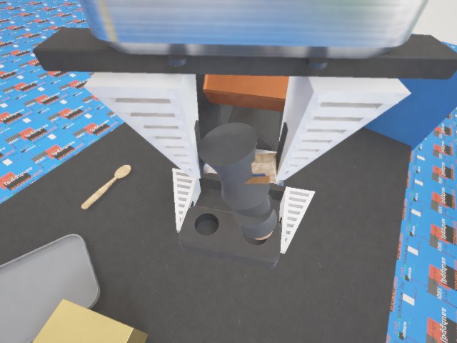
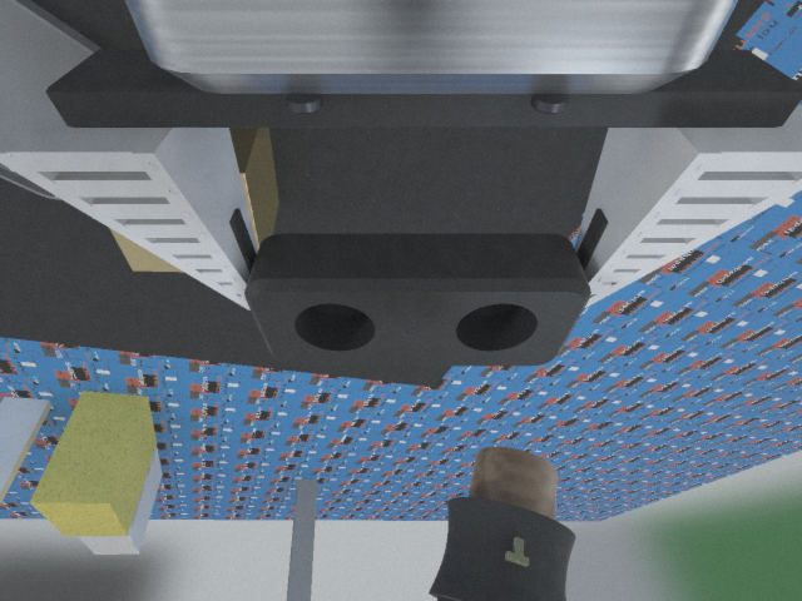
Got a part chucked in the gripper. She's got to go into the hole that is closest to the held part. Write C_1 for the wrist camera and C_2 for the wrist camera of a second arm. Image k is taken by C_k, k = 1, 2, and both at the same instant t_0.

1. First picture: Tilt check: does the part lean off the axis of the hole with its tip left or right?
Right
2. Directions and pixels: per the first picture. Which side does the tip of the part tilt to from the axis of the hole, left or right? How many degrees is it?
16° right
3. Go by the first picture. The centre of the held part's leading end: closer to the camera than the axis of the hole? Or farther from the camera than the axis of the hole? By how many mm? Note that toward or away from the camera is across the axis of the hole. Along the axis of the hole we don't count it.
9 mm closer
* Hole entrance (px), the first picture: (255, 233)
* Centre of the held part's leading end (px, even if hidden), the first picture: (260, 228)
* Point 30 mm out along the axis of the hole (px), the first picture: (260, 213)
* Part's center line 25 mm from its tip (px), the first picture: (252, 207)
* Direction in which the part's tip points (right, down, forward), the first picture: [0.28, 0.63, 0.72]
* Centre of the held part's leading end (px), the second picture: (515, 463)
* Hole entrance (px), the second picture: (496, 329)
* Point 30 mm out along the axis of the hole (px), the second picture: (520, 460)
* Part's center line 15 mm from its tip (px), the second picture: (505, 543)
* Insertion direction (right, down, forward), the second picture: [0.00, -0.77, 0.64]
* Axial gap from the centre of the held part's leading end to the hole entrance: 27 mm
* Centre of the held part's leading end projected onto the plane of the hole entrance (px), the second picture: (495, 350)
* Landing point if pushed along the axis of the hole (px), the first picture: (255, 245)
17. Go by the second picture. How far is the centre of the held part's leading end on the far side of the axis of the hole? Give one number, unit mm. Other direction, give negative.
9
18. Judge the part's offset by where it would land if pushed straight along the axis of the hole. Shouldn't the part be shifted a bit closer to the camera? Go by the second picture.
Yes
